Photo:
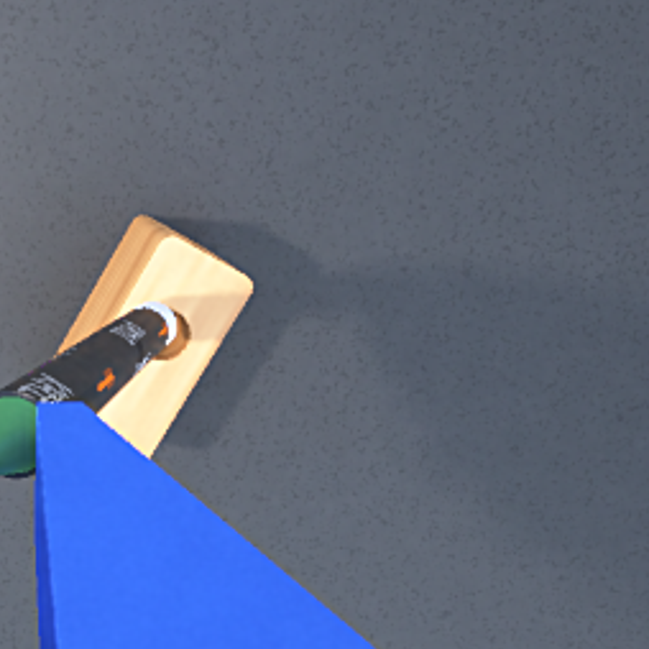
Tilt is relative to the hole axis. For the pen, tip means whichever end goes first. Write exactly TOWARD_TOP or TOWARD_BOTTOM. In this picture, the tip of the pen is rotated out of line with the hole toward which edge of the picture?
TOWARD_BOTTOM

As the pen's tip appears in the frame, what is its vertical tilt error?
Tip tilted down

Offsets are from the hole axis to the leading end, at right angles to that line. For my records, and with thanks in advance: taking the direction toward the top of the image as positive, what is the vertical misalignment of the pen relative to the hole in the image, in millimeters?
+5 mm

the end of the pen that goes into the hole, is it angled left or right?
right

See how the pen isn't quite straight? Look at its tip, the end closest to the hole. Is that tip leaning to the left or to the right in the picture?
Right

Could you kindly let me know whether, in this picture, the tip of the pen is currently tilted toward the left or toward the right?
The tip is tilted toward the right.

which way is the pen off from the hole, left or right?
left
